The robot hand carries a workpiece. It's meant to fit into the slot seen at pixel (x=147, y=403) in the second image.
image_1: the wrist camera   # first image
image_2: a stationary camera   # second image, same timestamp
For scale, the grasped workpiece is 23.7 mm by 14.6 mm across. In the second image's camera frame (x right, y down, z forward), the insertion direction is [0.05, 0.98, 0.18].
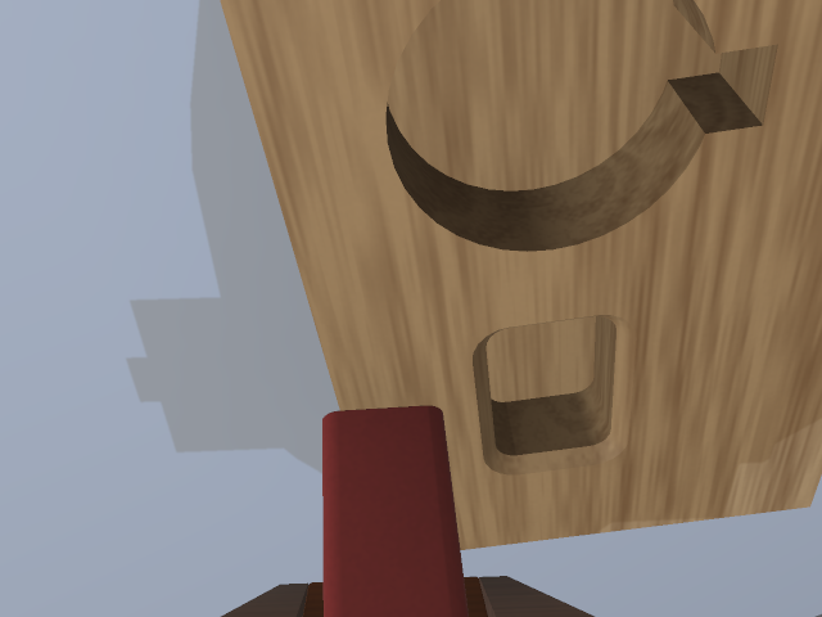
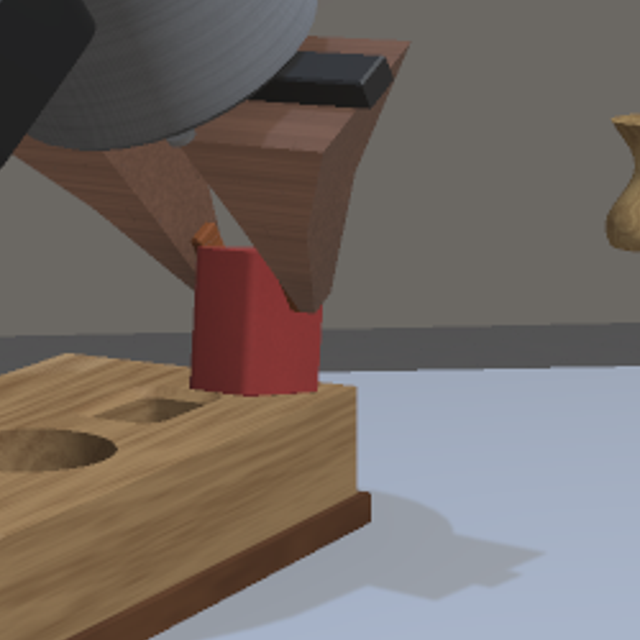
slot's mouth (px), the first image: x=555, y=402
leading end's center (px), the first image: x=384, y=458
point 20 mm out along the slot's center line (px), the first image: x=589, y=533
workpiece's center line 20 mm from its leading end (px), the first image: x=394, y=613
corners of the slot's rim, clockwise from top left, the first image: x=486, y=342, x=621, y=323, x=613, y=454, x=498, y=469
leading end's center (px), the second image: x=253, y=390
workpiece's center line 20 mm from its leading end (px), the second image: x=259, y=286
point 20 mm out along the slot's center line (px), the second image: x=145, y=304
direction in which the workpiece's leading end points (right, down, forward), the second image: [-0.04, 1.00, 0.06]
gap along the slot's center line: 5 mm
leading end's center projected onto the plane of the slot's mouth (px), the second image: x=254, y=416
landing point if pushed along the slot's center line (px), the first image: x=382, y=427

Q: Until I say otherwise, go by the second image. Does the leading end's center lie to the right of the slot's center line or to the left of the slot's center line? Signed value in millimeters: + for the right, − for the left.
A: +20

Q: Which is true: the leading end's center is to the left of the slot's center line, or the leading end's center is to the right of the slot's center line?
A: right

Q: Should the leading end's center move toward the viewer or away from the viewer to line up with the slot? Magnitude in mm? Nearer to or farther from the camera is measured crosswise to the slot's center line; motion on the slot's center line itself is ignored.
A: away, 11 mm

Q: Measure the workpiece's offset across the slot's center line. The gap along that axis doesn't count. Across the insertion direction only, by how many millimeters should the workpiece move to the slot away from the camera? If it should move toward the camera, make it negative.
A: +11 mm

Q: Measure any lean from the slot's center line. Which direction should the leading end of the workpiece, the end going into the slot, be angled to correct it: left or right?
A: right

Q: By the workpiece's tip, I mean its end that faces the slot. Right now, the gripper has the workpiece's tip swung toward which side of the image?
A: Left

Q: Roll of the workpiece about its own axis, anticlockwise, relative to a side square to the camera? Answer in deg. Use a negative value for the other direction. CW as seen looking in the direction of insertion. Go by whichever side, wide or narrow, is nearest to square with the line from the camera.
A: -36

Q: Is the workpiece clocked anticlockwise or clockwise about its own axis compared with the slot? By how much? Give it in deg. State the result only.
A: clockwise, 8°

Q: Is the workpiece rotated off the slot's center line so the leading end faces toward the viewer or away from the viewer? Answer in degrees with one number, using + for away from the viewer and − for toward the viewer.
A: -7

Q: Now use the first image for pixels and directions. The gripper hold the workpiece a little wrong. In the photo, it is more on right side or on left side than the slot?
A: Left side

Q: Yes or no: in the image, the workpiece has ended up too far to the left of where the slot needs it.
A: Yes
